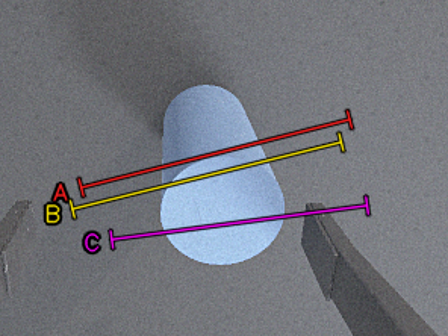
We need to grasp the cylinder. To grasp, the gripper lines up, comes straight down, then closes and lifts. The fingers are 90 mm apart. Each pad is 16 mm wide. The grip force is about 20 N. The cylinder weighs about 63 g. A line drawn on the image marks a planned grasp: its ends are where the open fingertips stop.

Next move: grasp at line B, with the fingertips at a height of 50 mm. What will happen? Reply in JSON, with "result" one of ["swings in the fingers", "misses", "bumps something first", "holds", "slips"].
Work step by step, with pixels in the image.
Open fingertips: (72, 209) and (341, 142)
Way in: clear.
The fingers overlap it by 22 mm from their tips.
Width at the pads: 34 mm
Once gripped, the pads press on it head-on.
Weight: about 63 g
Center of mass: (211, 160), 2 mm horizontally from the middle of where it's gripped
The pads can hold that.
Answer: {"result": "holds"}
